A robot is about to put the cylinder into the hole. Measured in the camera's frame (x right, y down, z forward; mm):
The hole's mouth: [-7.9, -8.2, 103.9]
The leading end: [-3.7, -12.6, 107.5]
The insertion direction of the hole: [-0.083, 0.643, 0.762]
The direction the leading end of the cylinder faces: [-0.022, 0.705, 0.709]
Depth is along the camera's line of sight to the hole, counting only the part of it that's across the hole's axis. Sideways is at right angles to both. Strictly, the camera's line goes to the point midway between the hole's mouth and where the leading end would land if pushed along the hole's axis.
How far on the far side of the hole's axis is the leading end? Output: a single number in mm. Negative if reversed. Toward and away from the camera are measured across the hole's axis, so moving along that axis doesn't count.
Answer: +5.7
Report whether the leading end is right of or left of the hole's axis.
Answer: right
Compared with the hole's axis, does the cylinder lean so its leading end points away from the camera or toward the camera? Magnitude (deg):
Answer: toward, 5°
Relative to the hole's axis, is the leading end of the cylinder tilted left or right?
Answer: right
